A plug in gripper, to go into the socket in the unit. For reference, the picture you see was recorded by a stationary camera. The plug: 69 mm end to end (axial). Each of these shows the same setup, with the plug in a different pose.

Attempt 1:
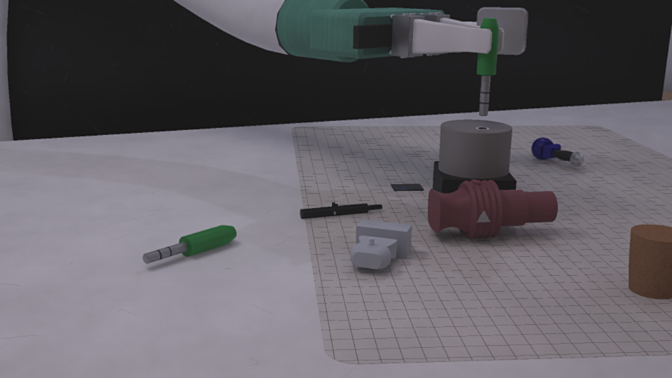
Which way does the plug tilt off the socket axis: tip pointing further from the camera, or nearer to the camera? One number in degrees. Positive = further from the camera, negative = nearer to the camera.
0
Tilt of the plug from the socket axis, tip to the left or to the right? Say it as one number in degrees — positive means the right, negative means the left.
0
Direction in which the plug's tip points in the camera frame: [-0.01, 0.96, 0.27]

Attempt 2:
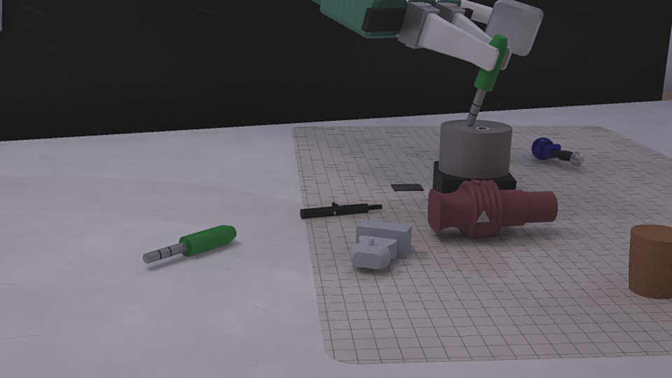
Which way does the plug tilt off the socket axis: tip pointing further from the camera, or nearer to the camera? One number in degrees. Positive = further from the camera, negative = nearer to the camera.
10
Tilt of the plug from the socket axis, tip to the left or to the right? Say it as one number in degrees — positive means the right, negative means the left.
-15
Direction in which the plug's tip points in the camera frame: [-0.24, 0.85, 0.46]

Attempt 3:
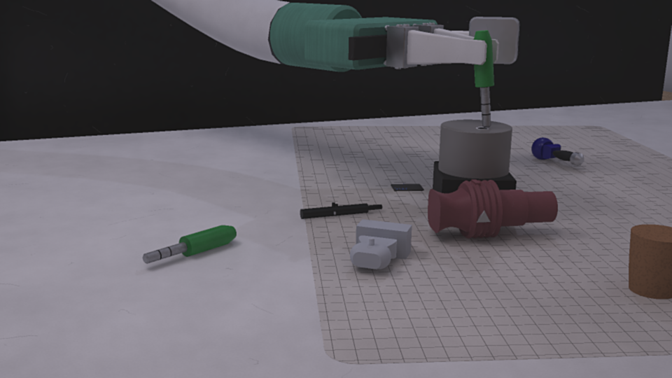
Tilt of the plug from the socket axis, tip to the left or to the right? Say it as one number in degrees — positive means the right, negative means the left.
7
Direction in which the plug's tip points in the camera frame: [0.10, 0.96, 0.25]

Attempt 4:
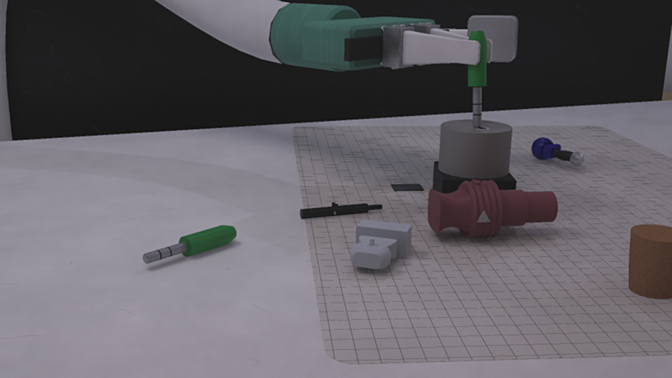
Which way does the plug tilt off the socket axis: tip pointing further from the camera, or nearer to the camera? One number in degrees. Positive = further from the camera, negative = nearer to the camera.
-5
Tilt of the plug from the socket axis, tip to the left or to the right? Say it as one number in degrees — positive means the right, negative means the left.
4
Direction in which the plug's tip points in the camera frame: [0.04, 0.98, 0.18]

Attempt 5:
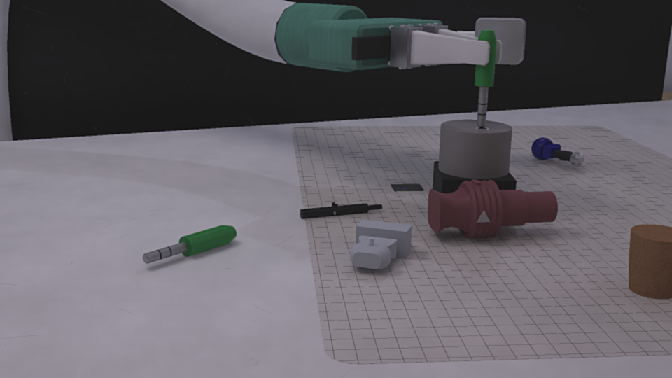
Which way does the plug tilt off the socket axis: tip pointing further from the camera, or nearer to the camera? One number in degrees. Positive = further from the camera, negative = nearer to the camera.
0
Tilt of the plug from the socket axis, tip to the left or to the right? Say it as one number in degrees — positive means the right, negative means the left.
0
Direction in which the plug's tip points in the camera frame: [-0.02, 0.96, 0.27]

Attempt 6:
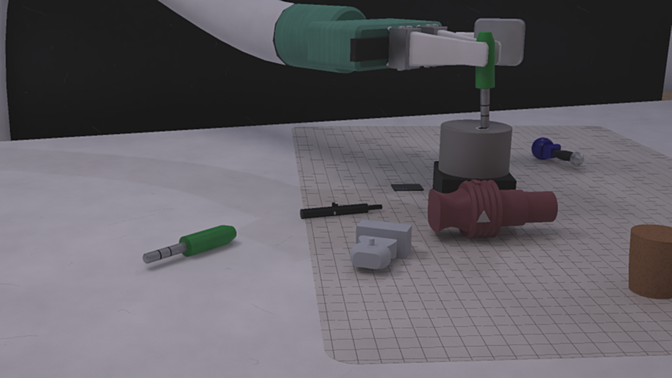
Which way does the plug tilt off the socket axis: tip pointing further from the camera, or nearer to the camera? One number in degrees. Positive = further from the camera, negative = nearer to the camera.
3
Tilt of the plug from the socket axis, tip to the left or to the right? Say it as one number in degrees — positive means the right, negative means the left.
4
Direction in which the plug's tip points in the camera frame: [0.06, 0.95, 0.31]

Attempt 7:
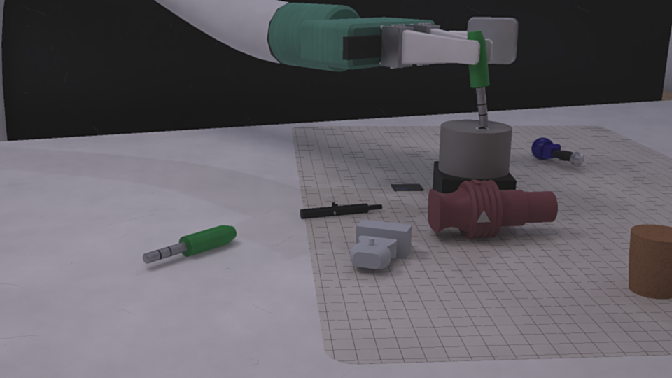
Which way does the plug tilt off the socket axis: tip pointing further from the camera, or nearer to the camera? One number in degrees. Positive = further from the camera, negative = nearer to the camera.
0
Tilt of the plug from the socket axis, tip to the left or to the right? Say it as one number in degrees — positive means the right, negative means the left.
9
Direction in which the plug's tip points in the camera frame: [0.14, 0.96, 0.24]

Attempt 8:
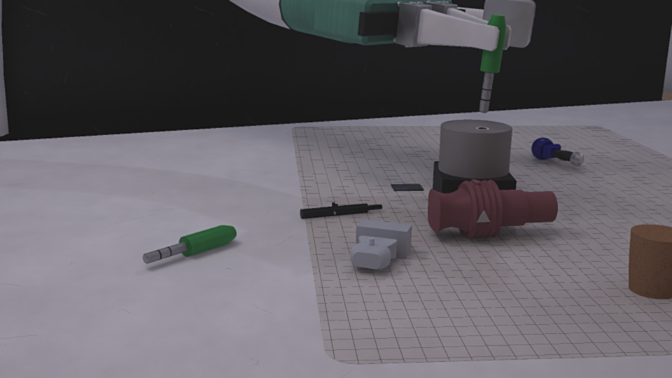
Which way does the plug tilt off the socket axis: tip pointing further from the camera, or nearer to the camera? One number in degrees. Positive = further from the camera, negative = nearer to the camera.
3
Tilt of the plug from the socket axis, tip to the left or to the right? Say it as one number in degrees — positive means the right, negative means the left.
-5
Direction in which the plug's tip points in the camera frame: [-0.08, 0.94, 0.34]
